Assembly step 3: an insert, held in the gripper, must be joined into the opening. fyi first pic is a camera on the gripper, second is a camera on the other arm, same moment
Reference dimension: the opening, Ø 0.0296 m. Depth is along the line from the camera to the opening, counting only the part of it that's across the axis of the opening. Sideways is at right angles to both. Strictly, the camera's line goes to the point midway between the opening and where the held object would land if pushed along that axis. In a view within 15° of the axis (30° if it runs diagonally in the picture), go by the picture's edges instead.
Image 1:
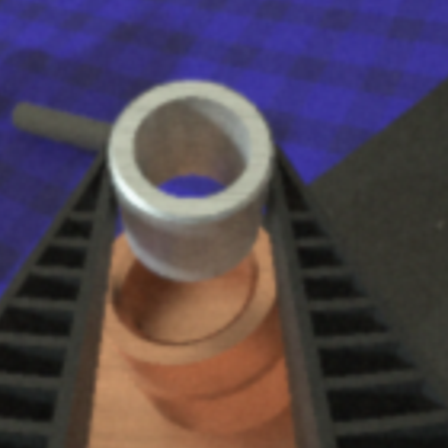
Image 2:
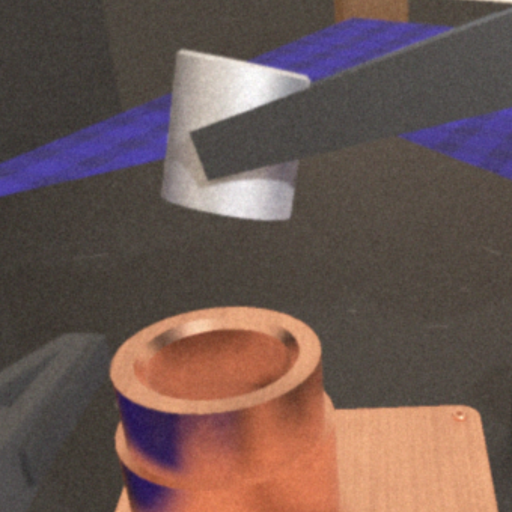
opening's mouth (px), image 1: (183, 279)
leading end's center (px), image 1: (191, 217)
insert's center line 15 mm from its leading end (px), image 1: (191, 182)
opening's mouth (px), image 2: (218, 355)
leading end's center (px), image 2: (227, 206)
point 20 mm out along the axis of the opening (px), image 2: (205, 268)
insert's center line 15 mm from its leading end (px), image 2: (236, 130)
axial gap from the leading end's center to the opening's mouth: 29.0 mm
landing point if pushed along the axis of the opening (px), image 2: (242, 331)
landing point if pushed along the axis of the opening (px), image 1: (226, 293)

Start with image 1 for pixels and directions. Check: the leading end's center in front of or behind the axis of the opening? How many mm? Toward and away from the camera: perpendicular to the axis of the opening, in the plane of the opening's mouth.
8.1 mm in front

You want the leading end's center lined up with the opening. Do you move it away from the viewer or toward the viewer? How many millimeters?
8.1 mm away

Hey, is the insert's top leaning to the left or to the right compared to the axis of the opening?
right

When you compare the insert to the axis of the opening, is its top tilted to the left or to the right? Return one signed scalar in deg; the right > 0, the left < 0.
8.3

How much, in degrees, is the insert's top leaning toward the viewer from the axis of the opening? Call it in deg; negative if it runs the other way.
17.8

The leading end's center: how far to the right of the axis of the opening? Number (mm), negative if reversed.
7.0

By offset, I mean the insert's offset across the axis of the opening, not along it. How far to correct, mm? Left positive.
7.0 mm

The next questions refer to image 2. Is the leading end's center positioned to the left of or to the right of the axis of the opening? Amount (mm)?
5.7 mm right

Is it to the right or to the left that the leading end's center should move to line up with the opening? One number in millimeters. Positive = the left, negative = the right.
5.7
